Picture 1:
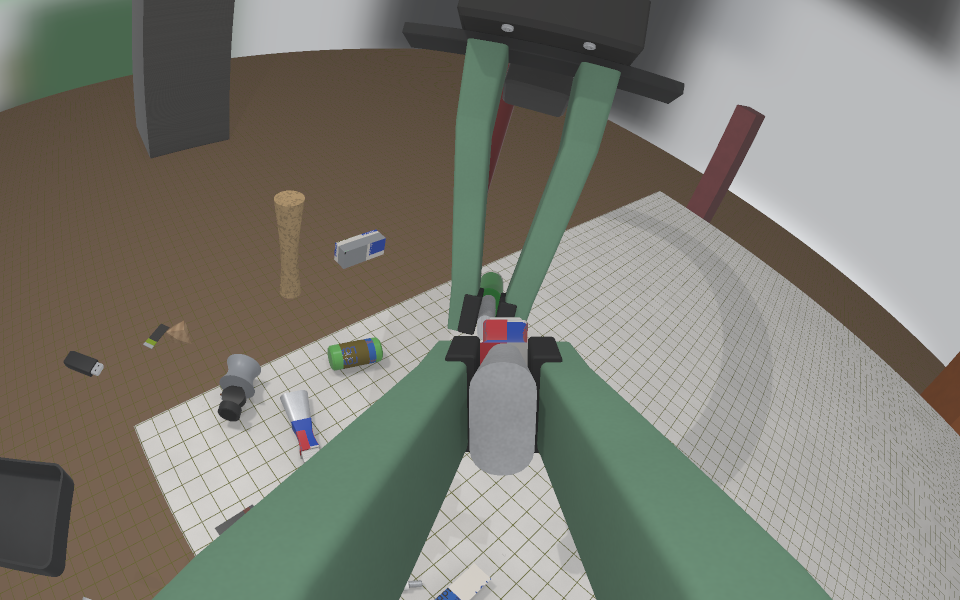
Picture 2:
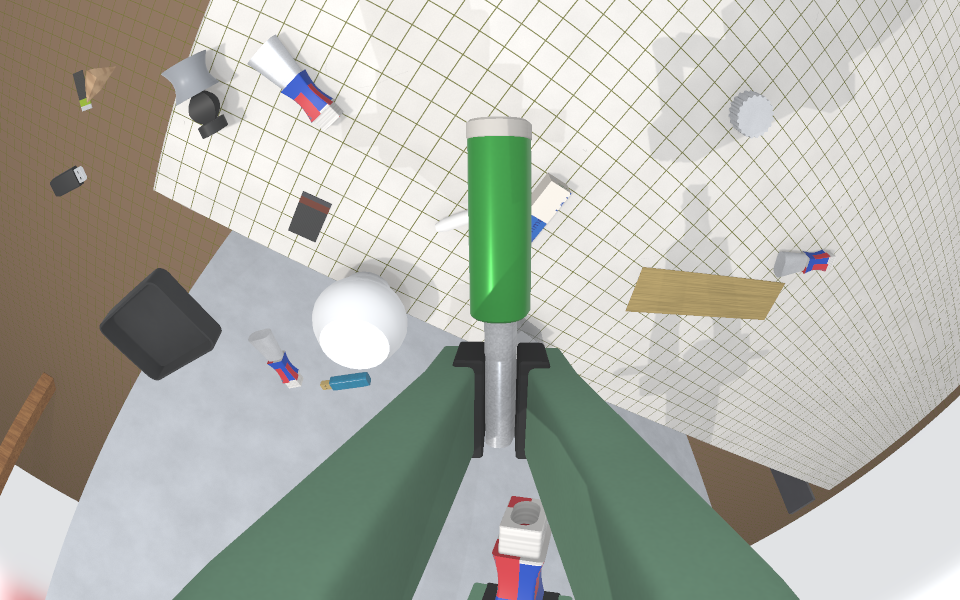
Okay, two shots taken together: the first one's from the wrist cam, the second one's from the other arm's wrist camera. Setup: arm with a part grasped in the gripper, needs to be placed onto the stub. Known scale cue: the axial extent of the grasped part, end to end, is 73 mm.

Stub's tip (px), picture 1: (485, 328)
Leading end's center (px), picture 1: (505, 338)
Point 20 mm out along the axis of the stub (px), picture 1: (482, 344)
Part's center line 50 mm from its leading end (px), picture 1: (503, 385)
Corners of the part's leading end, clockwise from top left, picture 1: (489, 317), (522, 317), (521, 359), (488, 359)
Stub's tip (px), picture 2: (500, 437)
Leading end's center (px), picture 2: (525, 512)
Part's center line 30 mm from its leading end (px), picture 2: (519, 583)
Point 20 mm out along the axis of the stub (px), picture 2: (500, 493)
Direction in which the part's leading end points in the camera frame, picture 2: [0.02, -0.99, -0.17]
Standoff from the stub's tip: 23.2 mm
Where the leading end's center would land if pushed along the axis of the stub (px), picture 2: (528, 447)
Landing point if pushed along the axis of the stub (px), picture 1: (505, 320)
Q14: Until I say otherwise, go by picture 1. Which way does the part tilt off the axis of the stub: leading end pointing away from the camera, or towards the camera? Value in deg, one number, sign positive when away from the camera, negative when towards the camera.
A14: 5
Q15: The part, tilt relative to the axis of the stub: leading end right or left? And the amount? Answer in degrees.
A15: Right, 1°
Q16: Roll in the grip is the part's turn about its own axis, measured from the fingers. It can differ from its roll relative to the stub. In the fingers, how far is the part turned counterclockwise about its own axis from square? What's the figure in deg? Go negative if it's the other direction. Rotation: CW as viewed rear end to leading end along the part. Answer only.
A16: 0
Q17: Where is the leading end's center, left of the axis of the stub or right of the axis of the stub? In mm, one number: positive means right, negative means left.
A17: 8.2
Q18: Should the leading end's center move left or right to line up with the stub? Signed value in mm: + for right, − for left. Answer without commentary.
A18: -8.2
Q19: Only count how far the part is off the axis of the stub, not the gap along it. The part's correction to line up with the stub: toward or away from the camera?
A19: Away
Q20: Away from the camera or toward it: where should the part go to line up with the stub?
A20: Away from it
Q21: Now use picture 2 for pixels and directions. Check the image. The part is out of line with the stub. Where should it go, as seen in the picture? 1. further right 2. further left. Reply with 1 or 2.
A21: 2
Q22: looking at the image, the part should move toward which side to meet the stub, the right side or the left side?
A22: the left side
